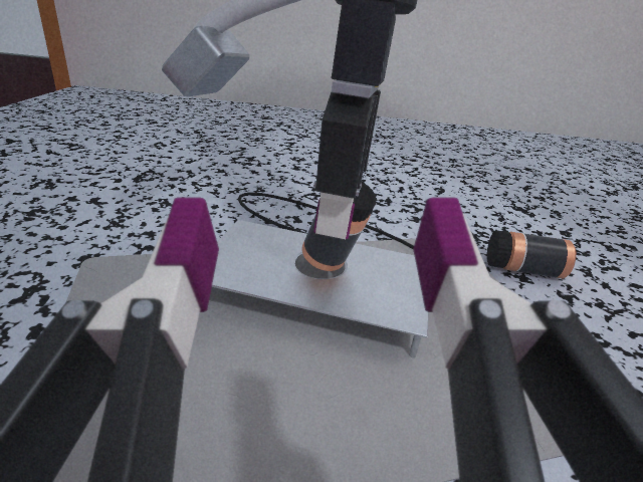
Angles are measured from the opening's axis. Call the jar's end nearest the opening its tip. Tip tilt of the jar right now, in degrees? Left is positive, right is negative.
+15°

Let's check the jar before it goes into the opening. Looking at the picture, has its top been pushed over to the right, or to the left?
Right

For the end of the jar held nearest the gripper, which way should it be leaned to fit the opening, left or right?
left

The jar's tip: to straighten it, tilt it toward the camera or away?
Toward, by 14°.

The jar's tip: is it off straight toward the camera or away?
Away, by 14°.

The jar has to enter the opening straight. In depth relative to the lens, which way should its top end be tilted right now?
Away from the lens

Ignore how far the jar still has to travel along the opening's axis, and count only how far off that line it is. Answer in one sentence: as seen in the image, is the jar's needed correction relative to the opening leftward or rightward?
Its needed correction is leftward.

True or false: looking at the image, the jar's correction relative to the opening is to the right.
False
